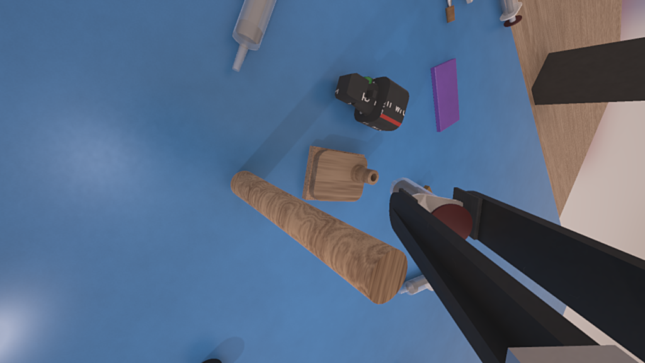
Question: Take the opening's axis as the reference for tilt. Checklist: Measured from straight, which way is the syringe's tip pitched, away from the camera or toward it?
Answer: The tip is pitched 32.6° away from the camera.

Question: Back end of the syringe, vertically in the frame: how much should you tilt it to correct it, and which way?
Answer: 8.5°, up

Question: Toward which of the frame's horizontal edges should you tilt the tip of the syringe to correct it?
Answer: Toward the bottom edge
